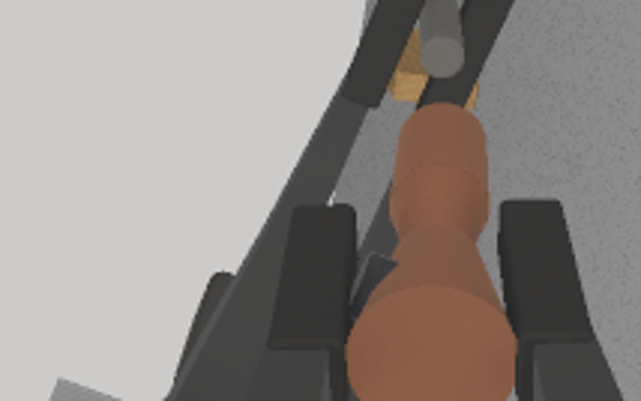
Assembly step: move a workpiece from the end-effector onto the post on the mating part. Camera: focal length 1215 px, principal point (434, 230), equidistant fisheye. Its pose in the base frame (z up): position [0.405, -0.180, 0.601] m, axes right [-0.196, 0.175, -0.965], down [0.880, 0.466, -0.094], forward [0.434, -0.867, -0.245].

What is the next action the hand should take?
Tilt the workpiece's tail end 2° right, pivoting on its leading end. Shift the workpiece 0.8 mm right and 2.1 mm closer to the camera. Then slide it straight on.
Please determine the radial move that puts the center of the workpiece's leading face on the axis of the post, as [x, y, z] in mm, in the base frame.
[-2.2, 0.0, -0.2]
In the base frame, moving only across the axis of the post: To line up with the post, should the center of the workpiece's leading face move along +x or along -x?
-x
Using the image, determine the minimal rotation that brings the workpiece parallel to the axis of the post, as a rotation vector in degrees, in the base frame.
[-2, 0, 0]
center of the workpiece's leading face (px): (442, 143)
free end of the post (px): (442, 58)
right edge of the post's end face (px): (460, 57)
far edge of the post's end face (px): (443, 75)
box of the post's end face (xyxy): [424, 41, 460, 75]
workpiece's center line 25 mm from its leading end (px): (438, 228)
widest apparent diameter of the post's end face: 36 px
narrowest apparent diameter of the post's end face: 34 px
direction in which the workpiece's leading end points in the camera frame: [0.02, -0.44, 0.90]
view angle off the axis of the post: 18°
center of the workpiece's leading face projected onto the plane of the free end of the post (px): (438, 71)
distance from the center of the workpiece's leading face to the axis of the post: 2.2 mm
